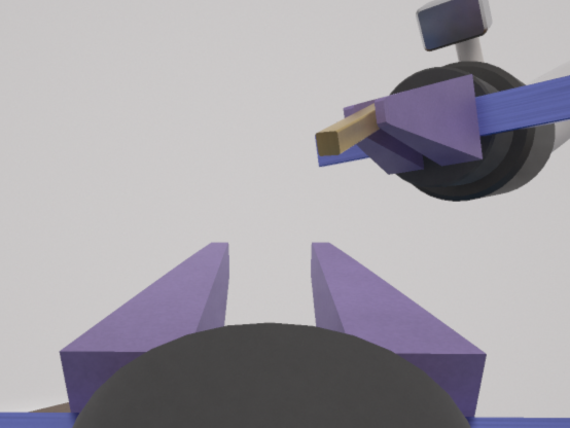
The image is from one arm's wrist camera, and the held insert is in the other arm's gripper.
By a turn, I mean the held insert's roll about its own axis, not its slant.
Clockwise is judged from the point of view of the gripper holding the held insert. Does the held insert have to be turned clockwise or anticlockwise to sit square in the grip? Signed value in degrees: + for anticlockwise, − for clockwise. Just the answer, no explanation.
-7
